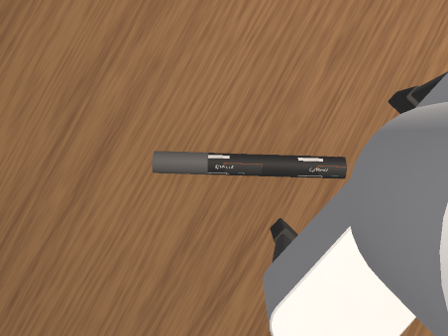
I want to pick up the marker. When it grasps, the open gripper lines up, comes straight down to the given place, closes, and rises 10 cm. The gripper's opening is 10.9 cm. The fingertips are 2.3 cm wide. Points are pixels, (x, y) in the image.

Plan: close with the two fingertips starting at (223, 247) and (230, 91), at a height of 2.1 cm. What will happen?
The fingers miss it, and close on air.
